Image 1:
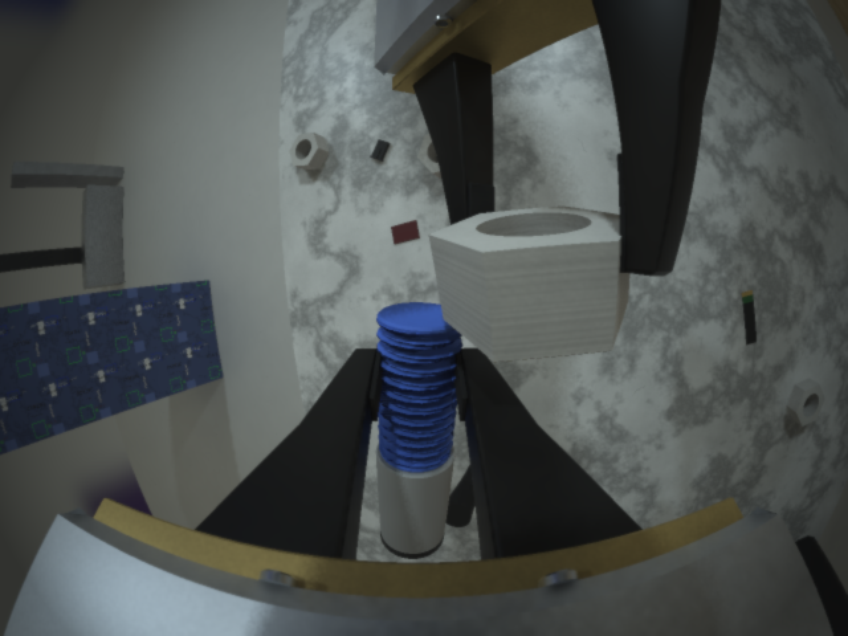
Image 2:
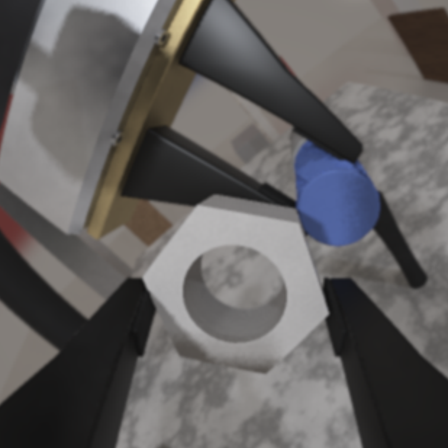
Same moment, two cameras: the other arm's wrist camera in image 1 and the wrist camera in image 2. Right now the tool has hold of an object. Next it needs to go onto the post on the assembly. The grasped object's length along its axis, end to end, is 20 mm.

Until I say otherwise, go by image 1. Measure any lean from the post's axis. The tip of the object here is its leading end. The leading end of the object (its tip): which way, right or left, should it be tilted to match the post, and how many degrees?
Left, 11°
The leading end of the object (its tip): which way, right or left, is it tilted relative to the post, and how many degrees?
Right, 11°
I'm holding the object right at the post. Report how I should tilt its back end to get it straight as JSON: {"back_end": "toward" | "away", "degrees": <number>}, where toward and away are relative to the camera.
{"back_end": "away", "degrees": 9}
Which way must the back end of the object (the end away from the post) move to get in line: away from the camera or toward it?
Away from the camera
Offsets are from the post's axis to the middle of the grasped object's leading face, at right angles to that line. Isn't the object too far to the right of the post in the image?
Yes
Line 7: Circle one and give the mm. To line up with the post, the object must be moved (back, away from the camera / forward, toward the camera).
Back, away from the camera, 9.8 mm
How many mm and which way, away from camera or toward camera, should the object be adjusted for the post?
9.8 mm away from the camera.
